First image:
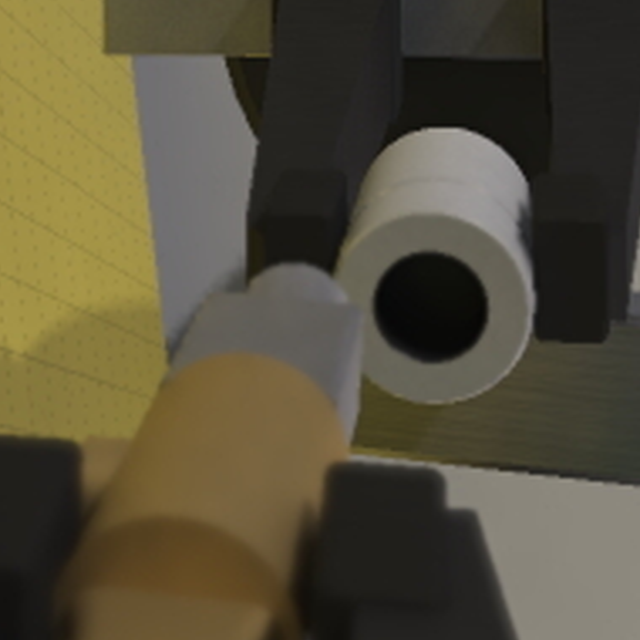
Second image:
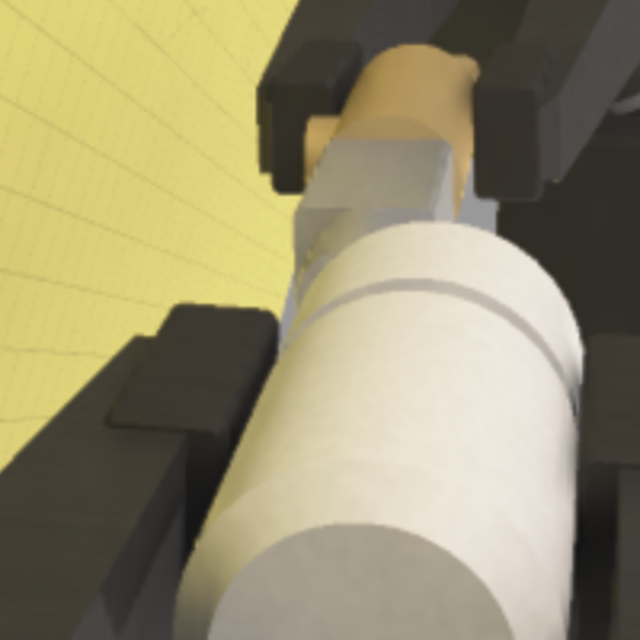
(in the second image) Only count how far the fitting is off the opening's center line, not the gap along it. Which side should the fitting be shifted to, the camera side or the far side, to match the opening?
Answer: The camera side, 9.0 mm.
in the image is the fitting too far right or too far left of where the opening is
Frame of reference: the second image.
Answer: too far left
